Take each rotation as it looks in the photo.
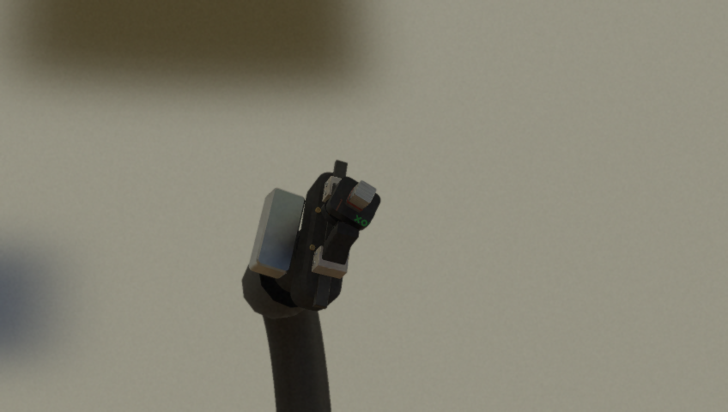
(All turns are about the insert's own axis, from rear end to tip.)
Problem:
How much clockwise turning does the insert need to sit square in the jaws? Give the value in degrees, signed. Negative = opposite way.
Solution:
-17
